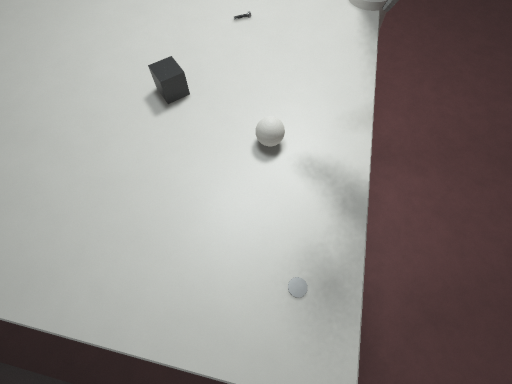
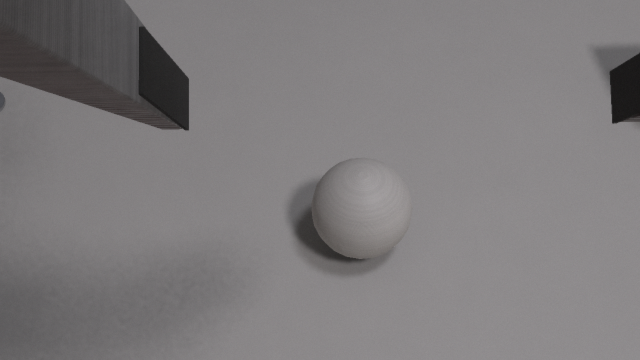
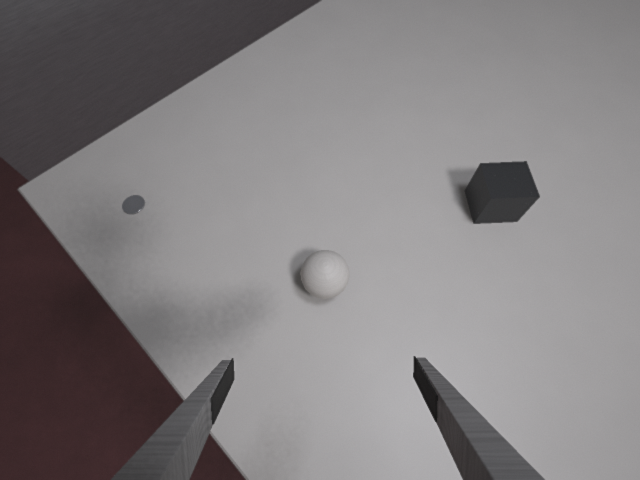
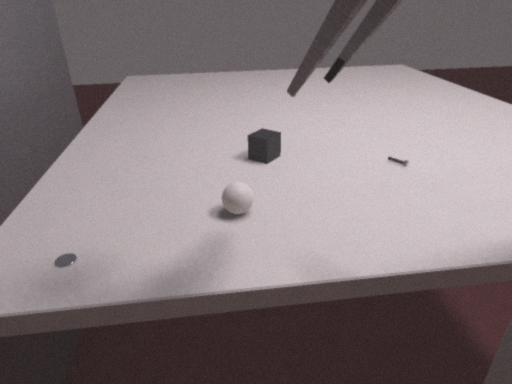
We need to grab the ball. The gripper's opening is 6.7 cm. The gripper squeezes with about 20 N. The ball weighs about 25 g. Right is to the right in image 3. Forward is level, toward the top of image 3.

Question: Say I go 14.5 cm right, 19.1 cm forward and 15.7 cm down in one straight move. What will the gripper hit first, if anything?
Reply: The block
